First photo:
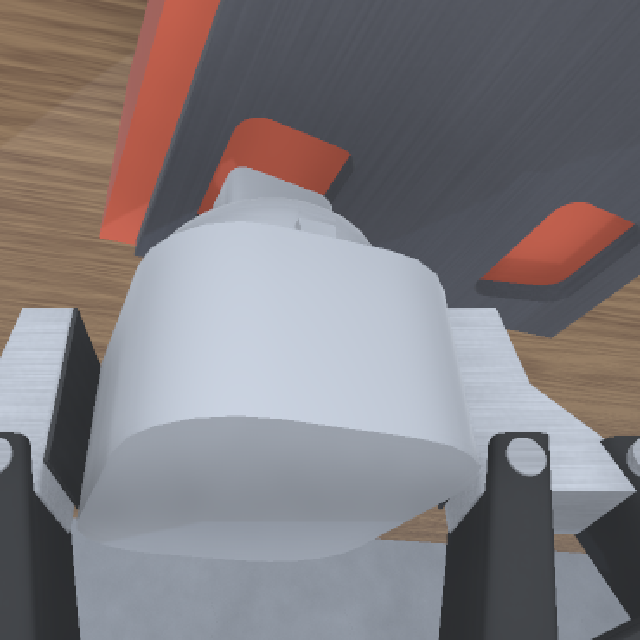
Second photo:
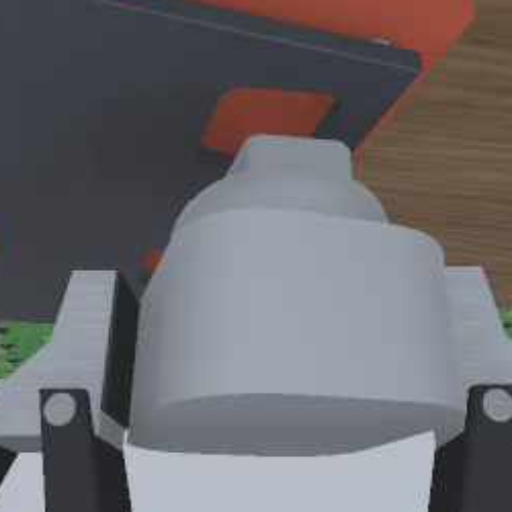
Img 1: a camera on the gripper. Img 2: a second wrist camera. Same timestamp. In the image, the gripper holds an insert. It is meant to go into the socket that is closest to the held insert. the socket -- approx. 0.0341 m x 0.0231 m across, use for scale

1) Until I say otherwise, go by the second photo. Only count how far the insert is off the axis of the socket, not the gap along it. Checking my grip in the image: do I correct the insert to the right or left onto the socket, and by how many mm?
Left, 2.7 mm
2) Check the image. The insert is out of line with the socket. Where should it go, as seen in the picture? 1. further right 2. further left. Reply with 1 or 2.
2
